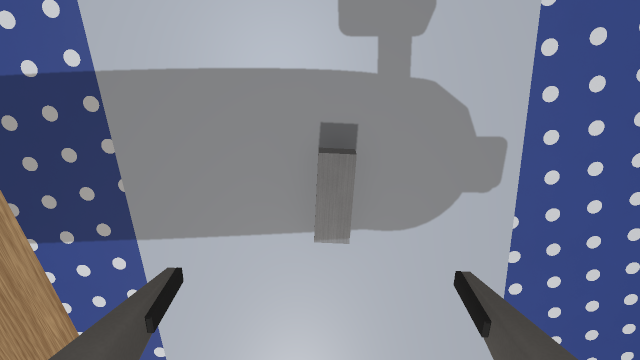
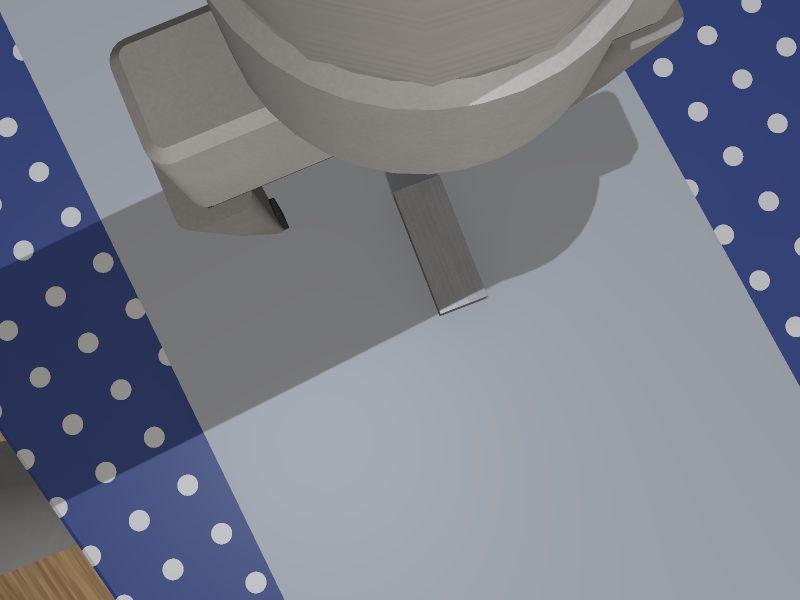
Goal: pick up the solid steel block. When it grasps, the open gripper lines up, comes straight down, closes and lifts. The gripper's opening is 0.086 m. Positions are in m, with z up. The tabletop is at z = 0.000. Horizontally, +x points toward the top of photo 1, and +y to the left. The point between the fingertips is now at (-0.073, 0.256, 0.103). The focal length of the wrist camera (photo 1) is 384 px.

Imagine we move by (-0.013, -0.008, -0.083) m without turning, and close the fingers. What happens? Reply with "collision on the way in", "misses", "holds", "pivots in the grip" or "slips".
misses
